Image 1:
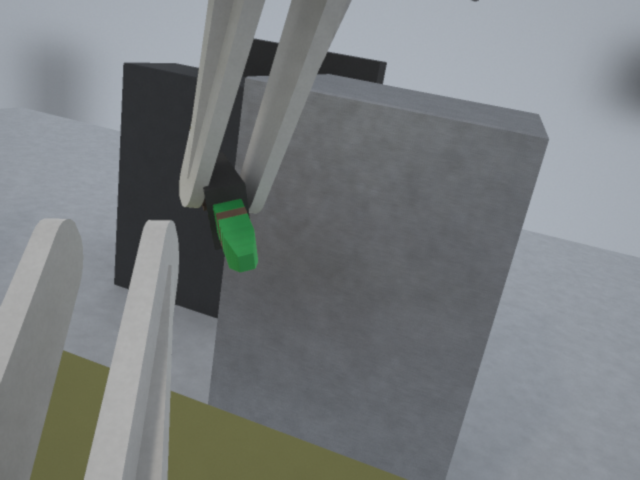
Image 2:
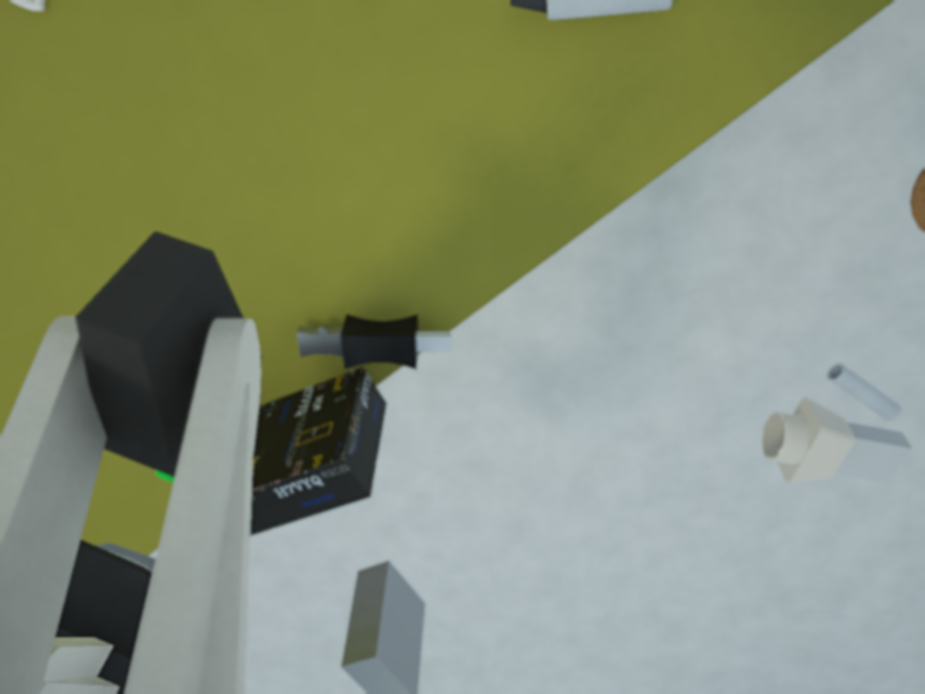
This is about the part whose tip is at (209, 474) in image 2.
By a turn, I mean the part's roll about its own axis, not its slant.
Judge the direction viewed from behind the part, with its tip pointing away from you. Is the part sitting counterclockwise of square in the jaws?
No
